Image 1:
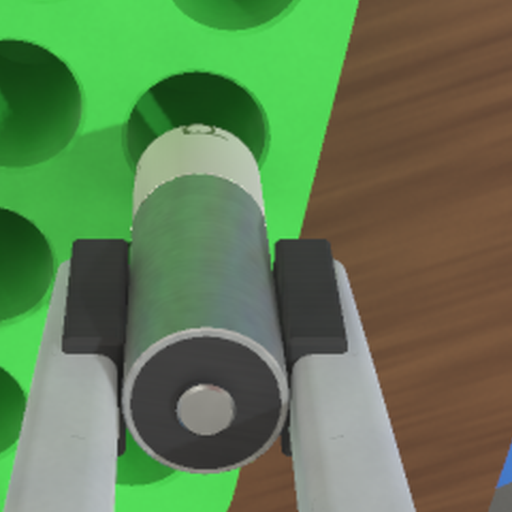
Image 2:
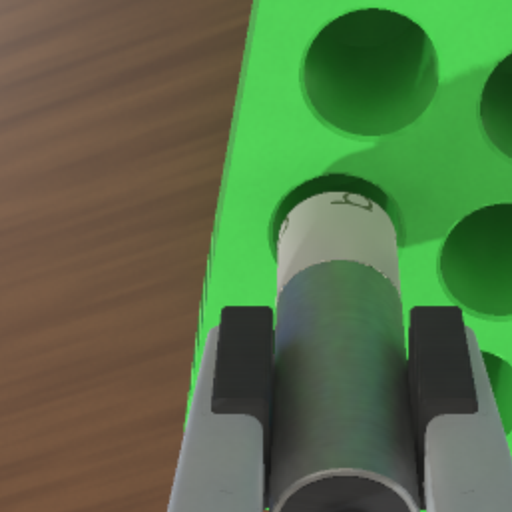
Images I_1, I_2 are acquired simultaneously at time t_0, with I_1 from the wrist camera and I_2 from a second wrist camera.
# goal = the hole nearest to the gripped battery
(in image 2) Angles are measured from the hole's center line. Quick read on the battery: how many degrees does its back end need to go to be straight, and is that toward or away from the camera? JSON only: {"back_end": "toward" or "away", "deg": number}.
{"back_end": "toward", "deg": 5}
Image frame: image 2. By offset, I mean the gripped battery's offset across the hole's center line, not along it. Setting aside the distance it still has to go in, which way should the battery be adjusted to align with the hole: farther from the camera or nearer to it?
Farther
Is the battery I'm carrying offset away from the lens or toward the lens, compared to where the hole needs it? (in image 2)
It's offset toward the lens.
